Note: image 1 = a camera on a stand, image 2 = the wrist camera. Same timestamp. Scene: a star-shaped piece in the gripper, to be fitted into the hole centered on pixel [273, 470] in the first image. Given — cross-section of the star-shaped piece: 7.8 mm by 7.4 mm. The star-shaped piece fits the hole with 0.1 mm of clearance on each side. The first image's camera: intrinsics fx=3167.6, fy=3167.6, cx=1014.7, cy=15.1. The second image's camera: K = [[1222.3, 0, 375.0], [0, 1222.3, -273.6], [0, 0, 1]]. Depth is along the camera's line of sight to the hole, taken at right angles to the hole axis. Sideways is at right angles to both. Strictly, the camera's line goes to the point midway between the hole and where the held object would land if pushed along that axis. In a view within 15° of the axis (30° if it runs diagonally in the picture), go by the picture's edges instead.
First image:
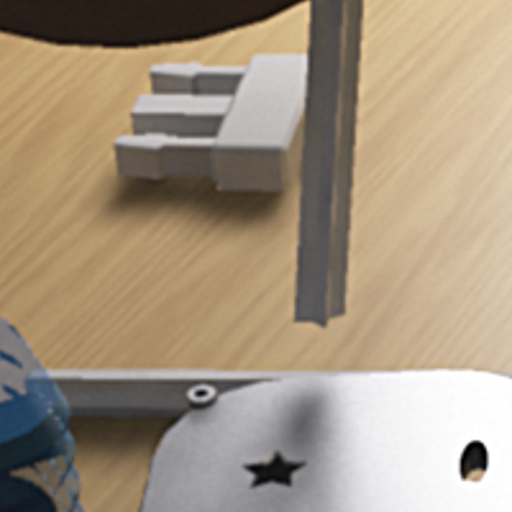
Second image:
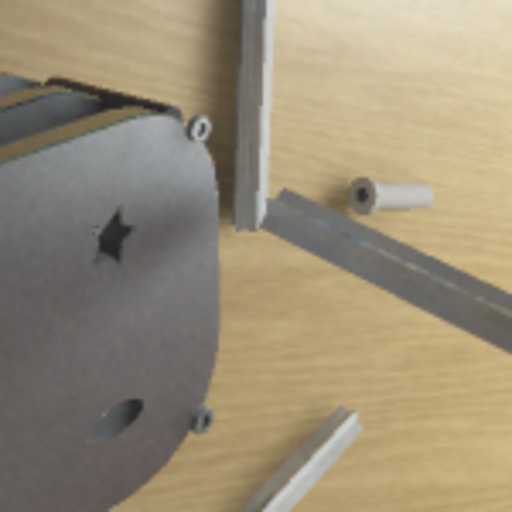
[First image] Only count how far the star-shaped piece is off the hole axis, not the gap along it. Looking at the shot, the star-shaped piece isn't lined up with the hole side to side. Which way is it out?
Right
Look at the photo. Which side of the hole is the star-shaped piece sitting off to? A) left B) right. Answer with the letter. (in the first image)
B
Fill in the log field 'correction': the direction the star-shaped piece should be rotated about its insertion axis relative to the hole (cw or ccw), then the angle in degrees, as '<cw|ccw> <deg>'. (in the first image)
ccw 14
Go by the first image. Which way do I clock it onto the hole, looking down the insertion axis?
Counterclockwise
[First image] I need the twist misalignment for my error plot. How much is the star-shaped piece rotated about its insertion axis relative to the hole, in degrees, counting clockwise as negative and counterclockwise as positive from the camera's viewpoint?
-14°
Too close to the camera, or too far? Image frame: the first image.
Too far.
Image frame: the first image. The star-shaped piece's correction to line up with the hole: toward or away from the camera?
Toward
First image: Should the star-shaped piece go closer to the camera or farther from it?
Closer
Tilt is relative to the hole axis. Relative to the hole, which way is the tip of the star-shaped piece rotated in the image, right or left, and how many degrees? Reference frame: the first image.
Left, 7 degrees
